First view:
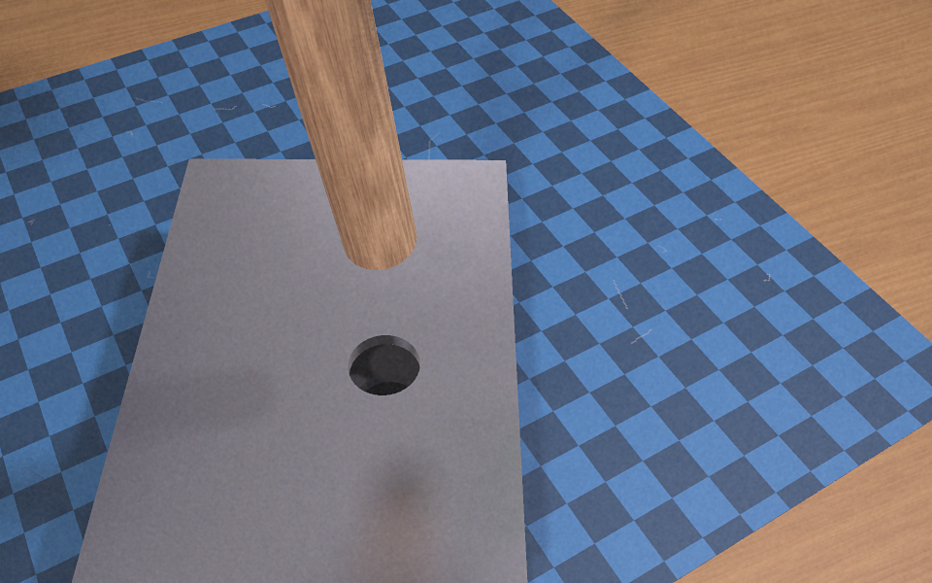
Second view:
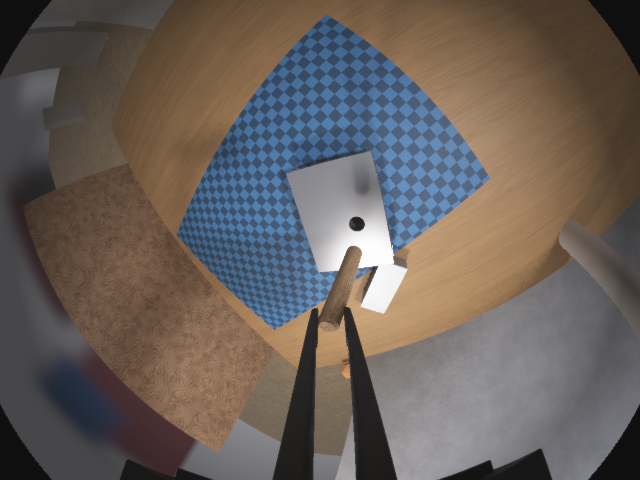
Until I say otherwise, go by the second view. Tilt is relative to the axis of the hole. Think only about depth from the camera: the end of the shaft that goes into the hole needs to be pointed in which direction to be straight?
Away from the camera
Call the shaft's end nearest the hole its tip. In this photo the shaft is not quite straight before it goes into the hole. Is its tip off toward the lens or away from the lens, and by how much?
Toward the lens, 6.5°
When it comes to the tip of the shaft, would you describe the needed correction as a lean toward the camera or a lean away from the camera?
Away
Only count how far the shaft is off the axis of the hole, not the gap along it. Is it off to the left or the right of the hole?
right
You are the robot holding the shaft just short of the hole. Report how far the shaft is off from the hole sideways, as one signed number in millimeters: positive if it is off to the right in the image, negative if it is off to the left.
+5.3 mm
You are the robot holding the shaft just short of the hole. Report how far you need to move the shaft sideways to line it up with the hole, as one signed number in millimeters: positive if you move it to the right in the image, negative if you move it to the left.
-5.3 mm
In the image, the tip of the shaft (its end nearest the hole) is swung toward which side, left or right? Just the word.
right
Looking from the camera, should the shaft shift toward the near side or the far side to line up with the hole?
Near side
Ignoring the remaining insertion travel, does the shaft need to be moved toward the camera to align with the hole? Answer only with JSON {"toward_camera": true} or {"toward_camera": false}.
{"toward_camera": true}
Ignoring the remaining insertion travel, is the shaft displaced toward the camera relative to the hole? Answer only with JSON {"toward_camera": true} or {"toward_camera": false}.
{"toward_camera": false}
